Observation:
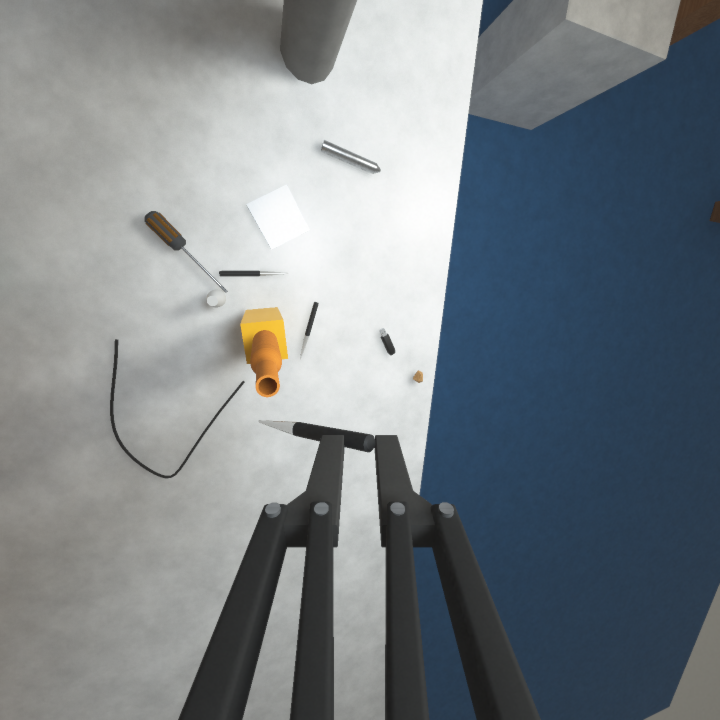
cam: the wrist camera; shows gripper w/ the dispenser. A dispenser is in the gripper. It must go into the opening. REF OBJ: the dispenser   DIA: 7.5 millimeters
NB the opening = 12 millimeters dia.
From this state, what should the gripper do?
Tilt the dispenser's rear end 30 degrees to the left and 16 degrees further from the camera, pivoting on its tip. Shift the dispenser 5.6 mm to the right and 16.6 mm nearer to the camera. Then push it straight in.
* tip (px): (259,421)
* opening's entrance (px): (267,386)
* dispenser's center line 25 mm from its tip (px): (282,426)
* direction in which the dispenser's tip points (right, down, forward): [-0.74, 0.04, 0.68]
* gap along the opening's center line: 16.7 mm
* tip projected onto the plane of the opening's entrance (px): (259,410)
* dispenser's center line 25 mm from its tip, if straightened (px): (259,441)
